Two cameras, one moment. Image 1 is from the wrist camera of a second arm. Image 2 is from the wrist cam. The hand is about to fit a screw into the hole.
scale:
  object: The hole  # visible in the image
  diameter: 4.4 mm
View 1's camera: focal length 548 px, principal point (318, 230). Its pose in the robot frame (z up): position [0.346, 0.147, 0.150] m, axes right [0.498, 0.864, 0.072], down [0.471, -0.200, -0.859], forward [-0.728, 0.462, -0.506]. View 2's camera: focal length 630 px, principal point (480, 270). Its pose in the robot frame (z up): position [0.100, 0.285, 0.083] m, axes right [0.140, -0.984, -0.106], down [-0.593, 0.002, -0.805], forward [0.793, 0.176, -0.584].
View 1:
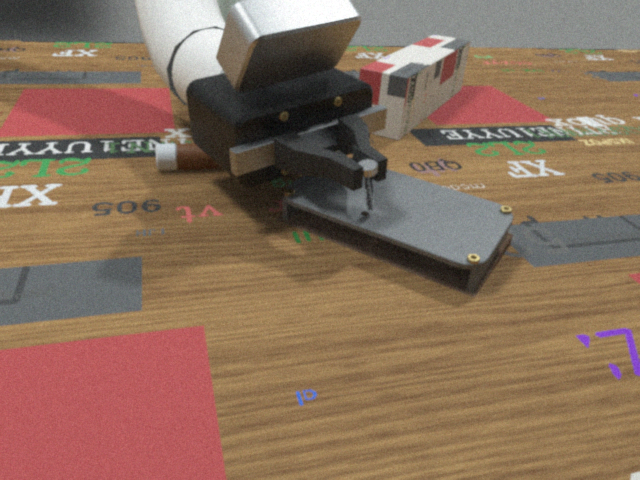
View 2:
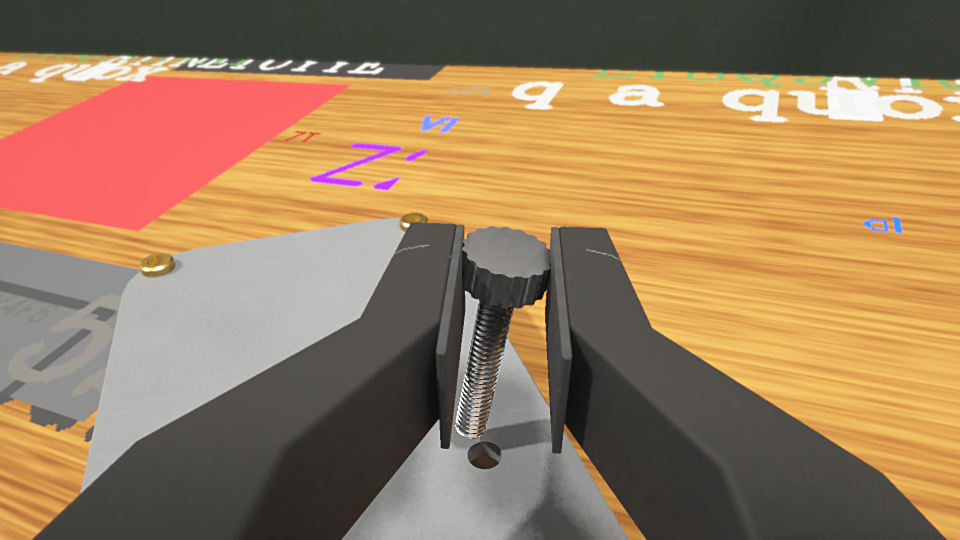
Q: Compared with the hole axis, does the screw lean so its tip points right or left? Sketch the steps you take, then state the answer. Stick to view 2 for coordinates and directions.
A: Tip at (470, 427)
20 mm back along its center line: (496, 302)
If it were straight, that would be at (468, 300)
The difference has a component of 28.0 px right
At about 9.22 px/mm, that's 28.0 / 9.22 = 3.0 mm
Its rear end leans asin(3.0 / 20) = 9° that way, so its tip points left
Final answer: Left

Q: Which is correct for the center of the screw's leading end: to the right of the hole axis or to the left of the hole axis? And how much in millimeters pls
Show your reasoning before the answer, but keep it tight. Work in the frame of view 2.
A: Tip at (470, 427), hole at (484, 455)
Gap along the axis ≈ 3.2 mm
Pushed straight in, it lands at (470, 444)
Its miss has a component of 14.4 px left
Scale that way ≈ 7.82 px/mm
Offset = 14.4 / 7.82 = 1.8 mm
Final answer: Left, 1.8 mm

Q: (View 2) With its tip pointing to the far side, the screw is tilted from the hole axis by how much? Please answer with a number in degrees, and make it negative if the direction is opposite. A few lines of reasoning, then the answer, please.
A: If it were straight, the screw would be seen about 42° from end-on
It's seen about 42° from end-on
Its rear end leans 42 - 42 = 0°
Final answer: 0

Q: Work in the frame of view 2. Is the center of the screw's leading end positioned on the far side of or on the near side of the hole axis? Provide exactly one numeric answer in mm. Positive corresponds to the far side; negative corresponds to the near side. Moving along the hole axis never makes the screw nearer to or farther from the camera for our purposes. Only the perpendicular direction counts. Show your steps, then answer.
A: View 2: tip at (470, 427), hole at (484, 455)
View 1: tip at (370, 208), hole at (365, 213)
Let g be the gap along the axis, d the offset away from view 2's camera, and s the offset to the right in view 2
s ≈ -1.8 mm
In view 2 it looks 3.3 mm out along the axis: 0.64 g + 0.77 d + 0.01 s = 3.3
In view 1 it looks 2.7 mm out along the axis: 0.83 g - 0.4 d - 0.39 s = 2.7
Solving: g = 3.2 mm, d = 1.6 mm
Final answer: 1.6
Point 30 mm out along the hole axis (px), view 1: (368, 161)
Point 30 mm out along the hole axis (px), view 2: (486, 255)
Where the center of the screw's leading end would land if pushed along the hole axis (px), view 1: (370, 213)
